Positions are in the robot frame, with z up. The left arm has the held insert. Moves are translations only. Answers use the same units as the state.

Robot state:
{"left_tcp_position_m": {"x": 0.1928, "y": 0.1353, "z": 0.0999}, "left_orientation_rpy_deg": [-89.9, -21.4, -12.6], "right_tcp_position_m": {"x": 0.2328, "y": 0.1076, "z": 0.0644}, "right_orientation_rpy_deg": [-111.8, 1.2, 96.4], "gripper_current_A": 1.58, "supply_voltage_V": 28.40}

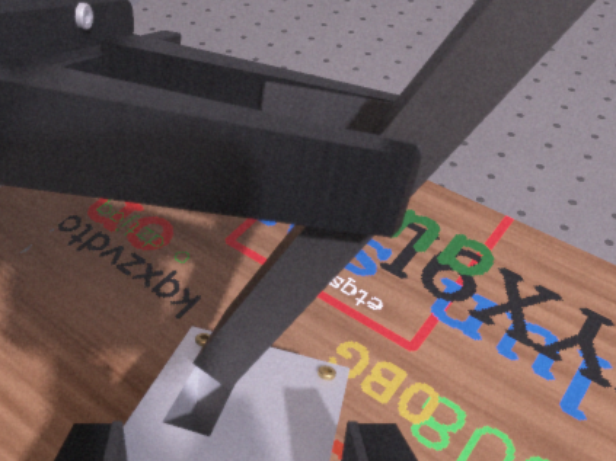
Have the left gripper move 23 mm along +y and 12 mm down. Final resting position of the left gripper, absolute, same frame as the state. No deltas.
{"x": 0.1928, "y": 0.1583, "z": 0.0879}
